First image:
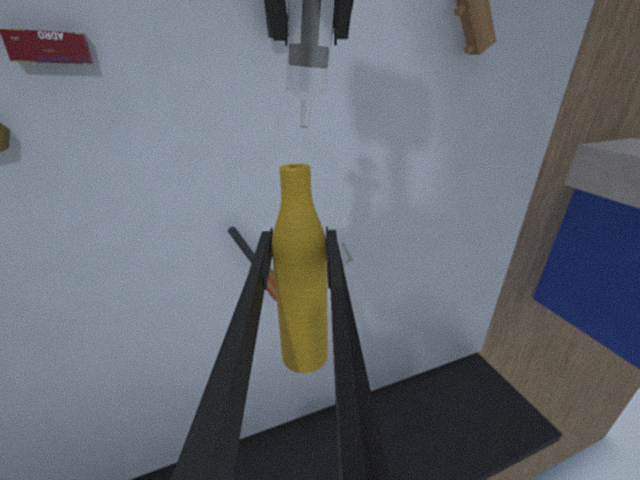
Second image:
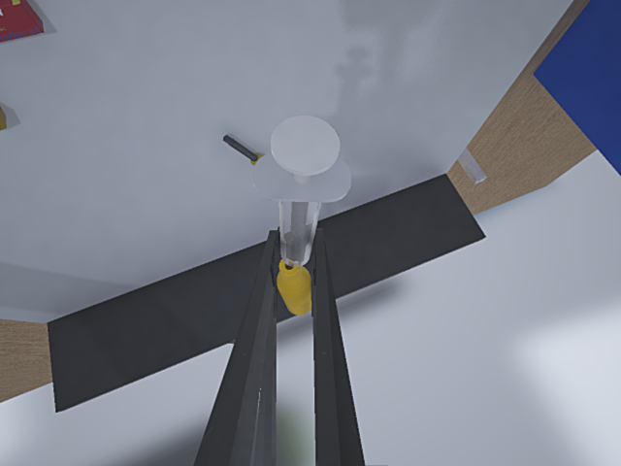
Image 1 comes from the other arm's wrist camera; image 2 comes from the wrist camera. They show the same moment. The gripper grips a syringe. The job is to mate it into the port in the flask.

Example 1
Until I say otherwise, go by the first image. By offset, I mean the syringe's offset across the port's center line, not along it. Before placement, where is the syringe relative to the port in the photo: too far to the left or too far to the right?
It's too far to the right.
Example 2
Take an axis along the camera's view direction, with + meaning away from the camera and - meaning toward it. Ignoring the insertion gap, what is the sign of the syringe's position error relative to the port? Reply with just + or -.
-
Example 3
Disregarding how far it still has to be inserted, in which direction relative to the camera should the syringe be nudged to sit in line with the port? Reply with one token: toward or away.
away
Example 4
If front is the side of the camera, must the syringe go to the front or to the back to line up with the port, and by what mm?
To the back, 2.4 mm.
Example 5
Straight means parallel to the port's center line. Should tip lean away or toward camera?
toward
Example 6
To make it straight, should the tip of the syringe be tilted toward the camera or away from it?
The tip should be tilted 2° toward the camera.
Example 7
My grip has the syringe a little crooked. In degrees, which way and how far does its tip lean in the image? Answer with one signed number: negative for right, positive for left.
6°
